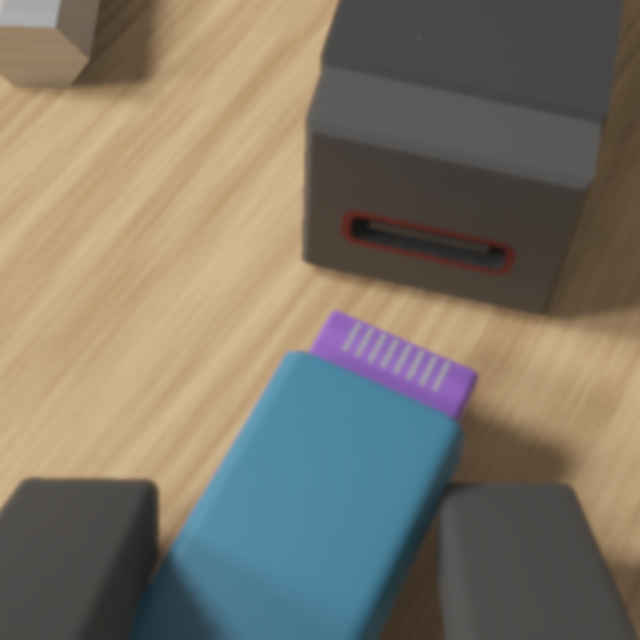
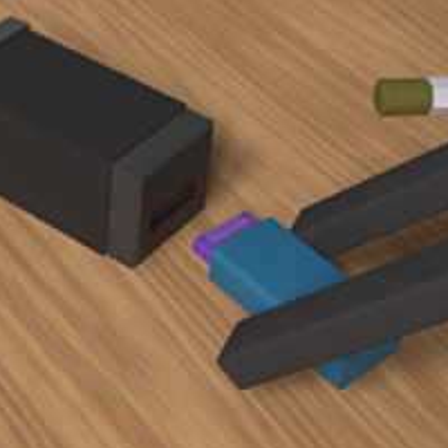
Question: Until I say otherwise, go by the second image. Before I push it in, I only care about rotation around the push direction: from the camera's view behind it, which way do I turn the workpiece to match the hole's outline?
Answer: Clockwise
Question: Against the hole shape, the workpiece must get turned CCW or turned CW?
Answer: CW
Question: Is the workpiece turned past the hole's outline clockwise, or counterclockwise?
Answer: counterclockwise
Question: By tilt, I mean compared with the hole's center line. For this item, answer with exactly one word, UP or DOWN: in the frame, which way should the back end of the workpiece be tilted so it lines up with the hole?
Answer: UP
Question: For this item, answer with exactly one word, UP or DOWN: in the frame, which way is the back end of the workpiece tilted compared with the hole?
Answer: DOWN
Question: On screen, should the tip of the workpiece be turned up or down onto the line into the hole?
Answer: down
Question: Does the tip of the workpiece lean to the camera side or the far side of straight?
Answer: It leans to the far side, by 9°.
